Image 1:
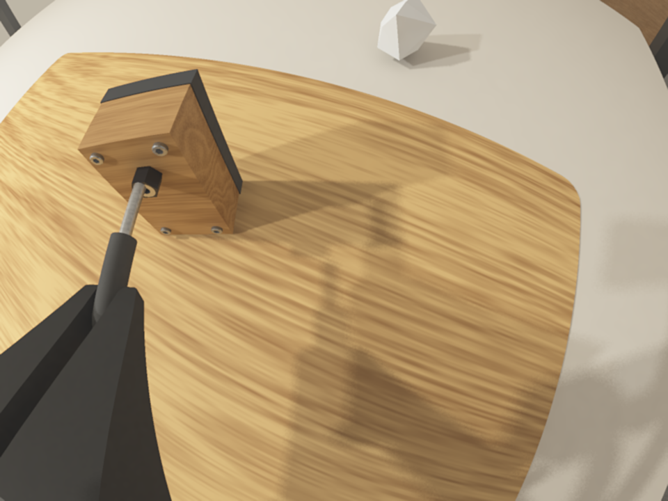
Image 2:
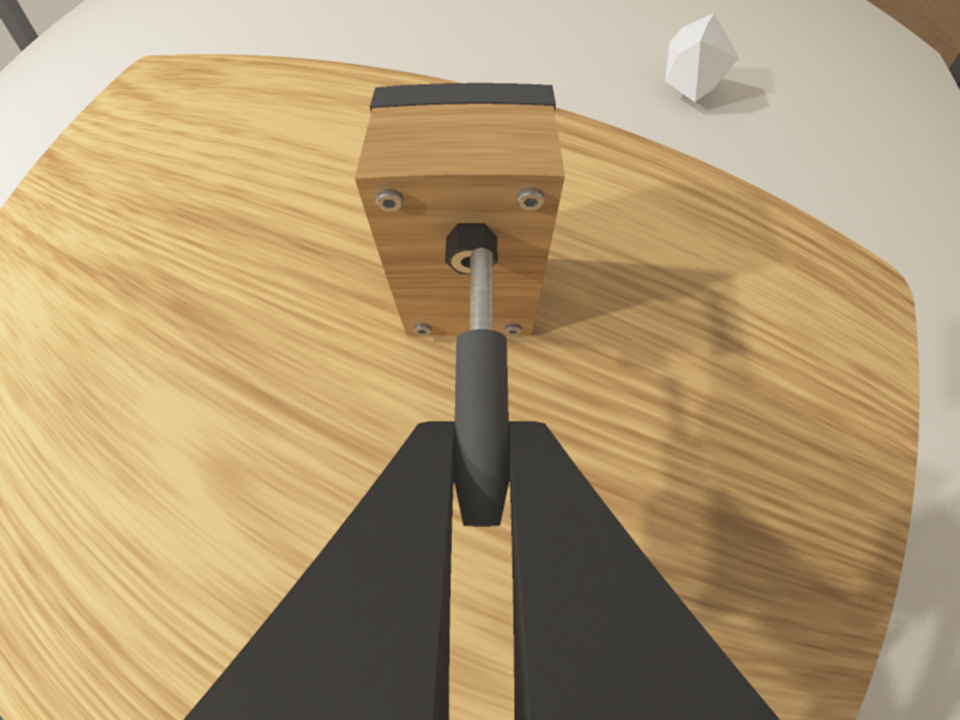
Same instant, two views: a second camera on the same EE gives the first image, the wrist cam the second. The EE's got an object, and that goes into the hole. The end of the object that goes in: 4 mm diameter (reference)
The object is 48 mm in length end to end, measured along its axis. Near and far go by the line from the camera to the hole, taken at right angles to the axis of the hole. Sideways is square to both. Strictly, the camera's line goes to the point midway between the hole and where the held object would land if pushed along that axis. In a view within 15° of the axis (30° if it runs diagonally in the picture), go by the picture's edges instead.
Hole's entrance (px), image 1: (144, 190)
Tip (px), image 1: (140, 184)
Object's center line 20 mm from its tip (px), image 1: (122, 245)
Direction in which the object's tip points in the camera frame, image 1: [0.00, -0.91, 0.41]
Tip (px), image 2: (481, 252)
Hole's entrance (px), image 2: (471, 262)
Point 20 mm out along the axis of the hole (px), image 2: (469, 357)
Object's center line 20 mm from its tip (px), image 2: (481, 351)
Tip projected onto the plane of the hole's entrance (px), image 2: (481, 246)
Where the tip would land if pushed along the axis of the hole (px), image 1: (141, 181)
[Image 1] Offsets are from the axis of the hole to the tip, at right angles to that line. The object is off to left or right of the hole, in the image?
Left
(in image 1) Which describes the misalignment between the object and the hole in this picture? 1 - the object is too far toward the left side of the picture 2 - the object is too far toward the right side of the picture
1
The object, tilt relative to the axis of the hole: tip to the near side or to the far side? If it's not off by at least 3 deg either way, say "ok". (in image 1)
ok
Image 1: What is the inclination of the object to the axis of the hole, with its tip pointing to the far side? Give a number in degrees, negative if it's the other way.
1
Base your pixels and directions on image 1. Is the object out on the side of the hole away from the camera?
No
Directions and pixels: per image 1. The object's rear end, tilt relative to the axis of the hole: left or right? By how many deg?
1 deg left
